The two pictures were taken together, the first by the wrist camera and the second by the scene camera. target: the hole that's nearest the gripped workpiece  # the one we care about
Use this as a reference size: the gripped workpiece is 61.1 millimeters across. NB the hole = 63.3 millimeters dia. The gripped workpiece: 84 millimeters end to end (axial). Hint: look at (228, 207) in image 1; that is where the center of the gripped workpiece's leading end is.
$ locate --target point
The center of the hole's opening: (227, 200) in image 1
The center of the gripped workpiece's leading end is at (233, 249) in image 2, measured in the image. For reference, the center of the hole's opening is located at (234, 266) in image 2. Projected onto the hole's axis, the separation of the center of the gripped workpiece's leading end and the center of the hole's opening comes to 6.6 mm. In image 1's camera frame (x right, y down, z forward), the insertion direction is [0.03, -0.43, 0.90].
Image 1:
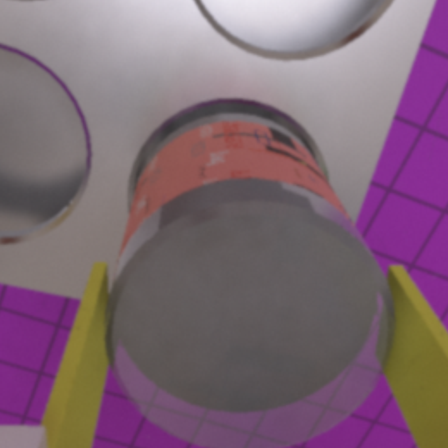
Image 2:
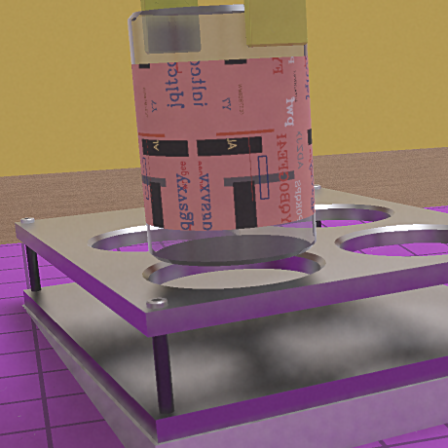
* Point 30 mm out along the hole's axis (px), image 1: (232, 234)
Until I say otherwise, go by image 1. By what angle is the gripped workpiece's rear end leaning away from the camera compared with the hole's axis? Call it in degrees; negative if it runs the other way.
0
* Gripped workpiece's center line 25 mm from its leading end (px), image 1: (233, 236)
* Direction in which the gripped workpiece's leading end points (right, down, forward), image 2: [0.05, 0.97, 0.24]
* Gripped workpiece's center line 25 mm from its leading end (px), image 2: (228, 181)
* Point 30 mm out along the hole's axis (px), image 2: (229, 185)
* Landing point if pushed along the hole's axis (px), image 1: (227, 200)
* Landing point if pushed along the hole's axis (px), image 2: (234, 266)
